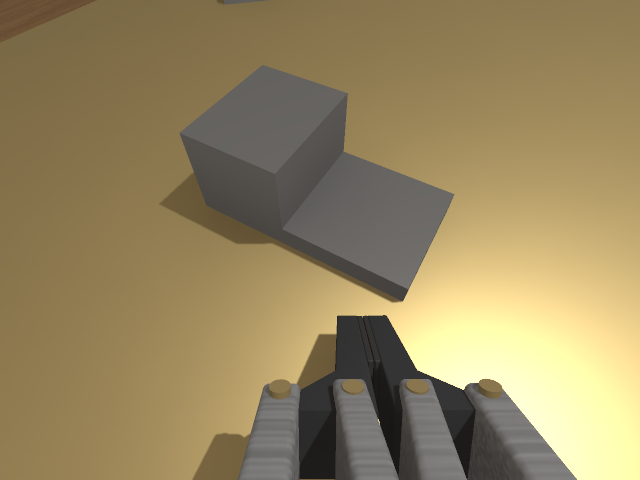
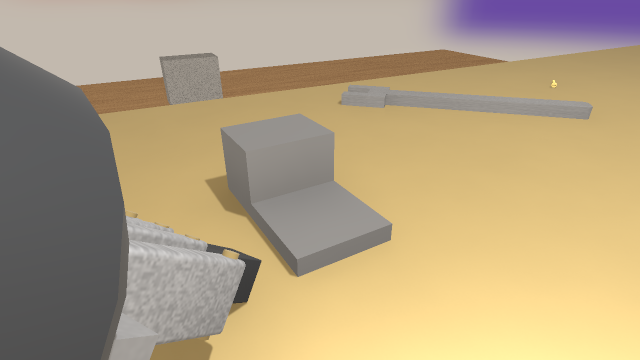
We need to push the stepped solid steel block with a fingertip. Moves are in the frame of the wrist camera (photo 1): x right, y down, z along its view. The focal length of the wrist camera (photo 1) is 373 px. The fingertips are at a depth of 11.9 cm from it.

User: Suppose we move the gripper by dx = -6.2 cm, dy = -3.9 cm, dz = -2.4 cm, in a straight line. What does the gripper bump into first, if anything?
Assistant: Nothing
